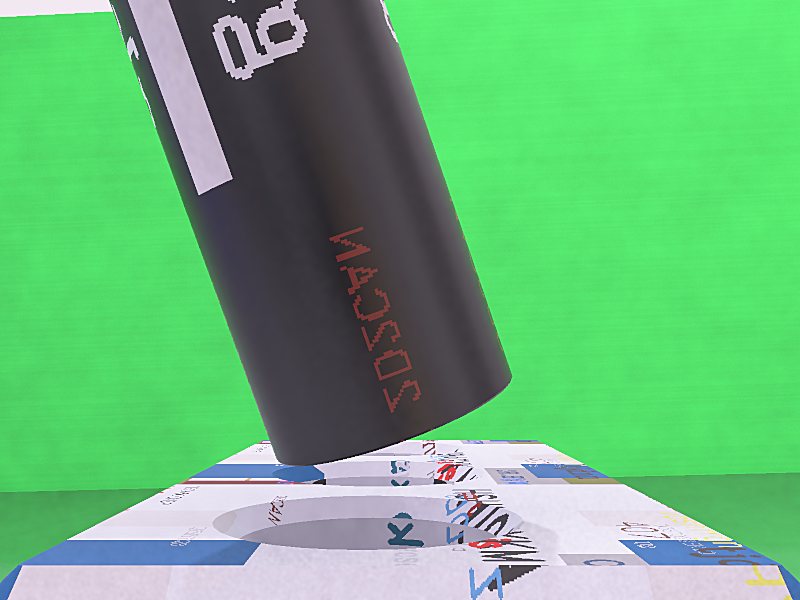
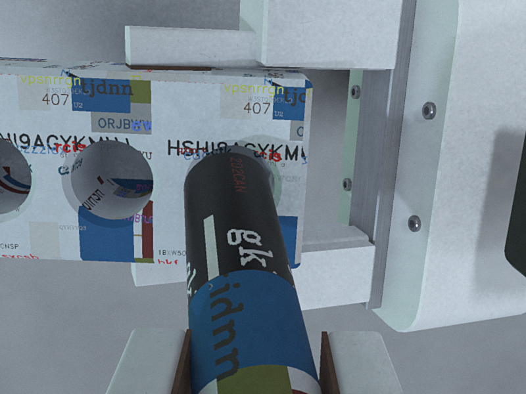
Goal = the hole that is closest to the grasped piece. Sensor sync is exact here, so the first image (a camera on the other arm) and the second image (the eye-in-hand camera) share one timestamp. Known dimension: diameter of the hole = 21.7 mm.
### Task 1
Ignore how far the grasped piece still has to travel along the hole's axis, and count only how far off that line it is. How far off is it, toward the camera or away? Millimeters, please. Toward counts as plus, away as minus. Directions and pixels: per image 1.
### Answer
-1.2 mm
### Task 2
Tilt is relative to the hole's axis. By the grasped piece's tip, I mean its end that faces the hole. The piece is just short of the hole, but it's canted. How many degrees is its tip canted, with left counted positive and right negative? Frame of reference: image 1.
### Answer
-19.4°
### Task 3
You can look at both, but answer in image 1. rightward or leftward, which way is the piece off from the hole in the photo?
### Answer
rightward
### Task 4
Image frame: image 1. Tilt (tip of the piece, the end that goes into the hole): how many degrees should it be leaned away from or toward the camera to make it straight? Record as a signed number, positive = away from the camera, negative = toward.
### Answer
-8.5°
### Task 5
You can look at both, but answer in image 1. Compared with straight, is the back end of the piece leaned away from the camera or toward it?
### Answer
Toward the camera
